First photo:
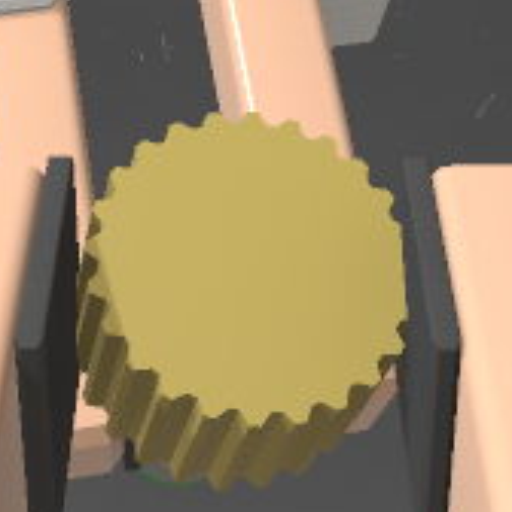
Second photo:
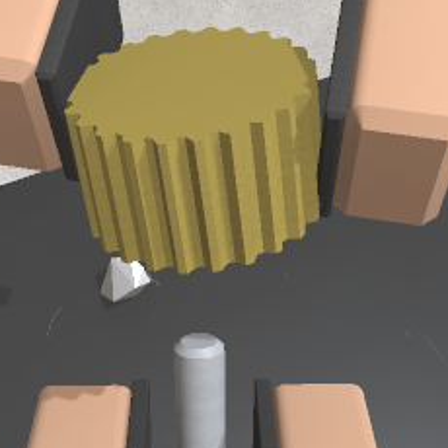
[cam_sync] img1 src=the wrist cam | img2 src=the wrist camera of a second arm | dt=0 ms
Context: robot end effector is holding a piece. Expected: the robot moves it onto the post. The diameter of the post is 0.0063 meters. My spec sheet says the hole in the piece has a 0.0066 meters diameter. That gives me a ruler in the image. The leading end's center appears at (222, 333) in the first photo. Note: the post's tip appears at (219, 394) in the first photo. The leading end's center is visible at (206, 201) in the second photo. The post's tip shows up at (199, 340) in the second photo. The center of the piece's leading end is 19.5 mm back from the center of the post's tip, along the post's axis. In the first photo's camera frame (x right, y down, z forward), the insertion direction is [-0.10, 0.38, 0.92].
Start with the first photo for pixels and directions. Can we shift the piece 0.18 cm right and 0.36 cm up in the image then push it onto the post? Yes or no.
No. That move goes the wrong way. Swing the piece's tail end 4° left and 15° down in the image, pivoting on its leading end. Move the piece 0.18 cm right and 0.36 cm down in the image. Then guide it straight on.
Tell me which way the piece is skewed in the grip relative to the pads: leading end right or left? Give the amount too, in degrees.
Left, 10°
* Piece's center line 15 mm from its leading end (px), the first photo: (252, 262)
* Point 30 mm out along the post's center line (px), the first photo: (256, 363)
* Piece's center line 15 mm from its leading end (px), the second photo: (189, 85)
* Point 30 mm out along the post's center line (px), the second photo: (194, 105)
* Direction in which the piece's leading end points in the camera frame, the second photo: [0.11, 0.83, 0.55]
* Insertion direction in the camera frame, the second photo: [0.01, 0.95, 0.32]
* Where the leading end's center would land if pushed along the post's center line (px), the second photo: (208, 354)
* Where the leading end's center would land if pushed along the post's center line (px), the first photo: (201, 357)
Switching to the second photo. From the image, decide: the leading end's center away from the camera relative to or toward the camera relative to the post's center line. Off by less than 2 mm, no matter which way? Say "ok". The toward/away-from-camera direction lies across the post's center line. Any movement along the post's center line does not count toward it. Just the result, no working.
Toward
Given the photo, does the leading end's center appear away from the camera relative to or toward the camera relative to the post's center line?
Toward
